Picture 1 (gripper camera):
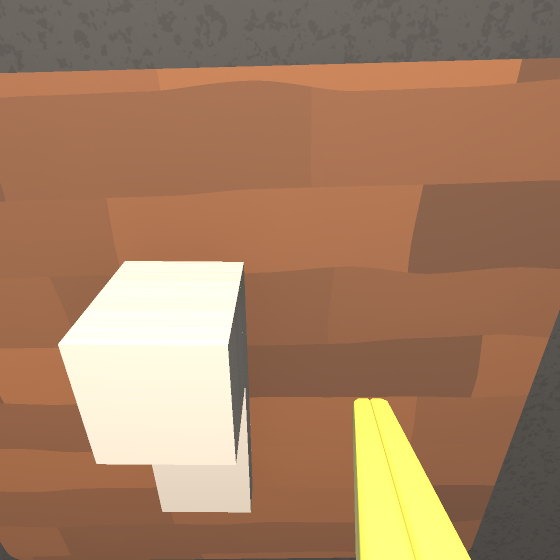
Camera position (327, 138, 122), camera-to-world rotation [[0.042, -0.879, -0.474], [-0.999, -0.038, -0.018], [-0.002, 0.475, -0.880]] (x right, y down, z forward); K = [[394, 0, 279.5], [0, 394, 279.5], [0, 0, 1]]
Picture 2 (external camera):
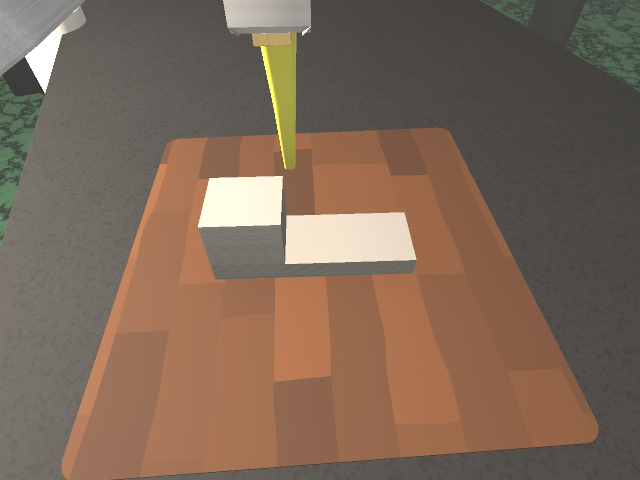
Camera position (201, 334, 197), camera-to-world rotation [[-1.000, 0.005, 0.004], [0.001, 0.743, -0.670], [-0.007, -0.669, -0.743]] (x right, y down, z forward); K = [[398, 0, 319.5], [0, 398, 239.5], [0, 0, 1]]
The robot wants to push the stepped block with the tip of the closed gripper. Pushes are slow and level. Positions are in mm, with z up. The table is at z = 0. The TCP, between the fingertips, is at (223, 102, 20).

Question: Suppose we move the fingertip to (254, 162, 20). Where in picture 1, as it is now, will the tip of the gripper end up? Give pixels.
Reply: (193, 326)

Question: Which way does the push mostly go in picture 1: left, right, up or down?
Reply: left

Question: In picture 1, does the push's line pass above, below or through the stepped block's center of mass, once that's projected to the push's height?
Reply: Above it

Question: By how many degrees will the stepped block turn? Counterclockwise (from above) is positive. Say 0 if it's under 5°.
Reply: 20

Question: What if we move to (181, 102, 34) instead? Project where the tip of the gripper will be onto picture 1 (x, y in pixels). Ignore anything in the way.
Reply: (359, 514)

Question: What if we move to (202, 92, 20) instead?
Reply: (387, 445)
